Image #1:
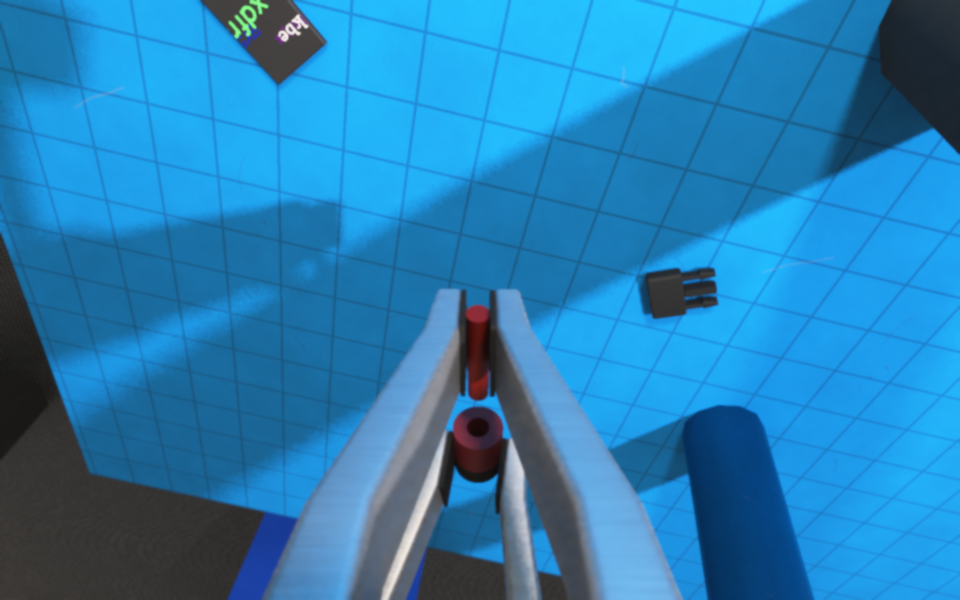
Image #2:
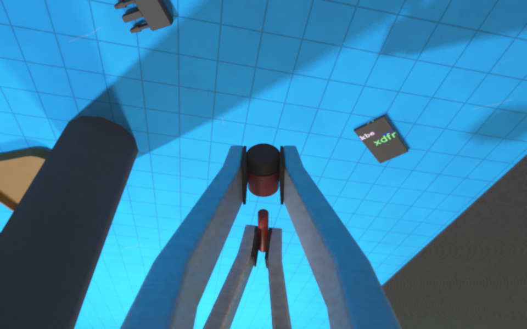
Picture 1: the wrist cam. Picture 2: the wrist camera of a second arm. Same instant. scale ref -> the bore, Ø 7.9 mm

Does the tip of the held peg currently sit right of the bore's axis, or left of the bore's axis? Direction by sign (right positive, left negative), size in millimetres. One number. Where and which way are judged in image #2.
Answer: 0
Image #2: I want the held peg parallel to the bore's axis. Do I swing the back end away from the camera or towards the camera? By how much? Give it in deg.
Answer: 0.0°
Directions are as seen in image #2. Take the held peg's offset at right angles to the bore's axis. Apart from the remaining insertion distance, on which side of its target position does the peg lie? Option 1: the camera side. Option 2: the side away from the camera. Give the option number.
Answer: 1
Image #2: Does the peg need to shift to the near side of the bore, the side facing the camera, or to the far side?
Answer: far
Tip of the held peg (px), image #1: (478, 392)
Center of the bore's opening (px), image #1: (478, 427)
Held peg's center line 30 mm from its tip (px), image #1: (478, 329)
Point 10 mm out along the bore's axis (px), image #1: (478, 410)
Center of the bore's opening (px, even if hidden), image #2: (263, 185)
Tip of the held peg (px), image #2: (263, 213)
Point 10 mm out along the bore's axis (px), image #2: (263, 197)
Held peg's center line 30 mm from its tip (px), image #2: (263, 242)
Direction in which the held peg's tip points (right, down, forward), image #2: [0.00, -0.74, -0.67]
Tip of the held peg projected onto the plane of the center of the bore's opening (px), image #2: (262, 187)
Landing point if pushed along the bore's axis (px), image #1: (478, 431)
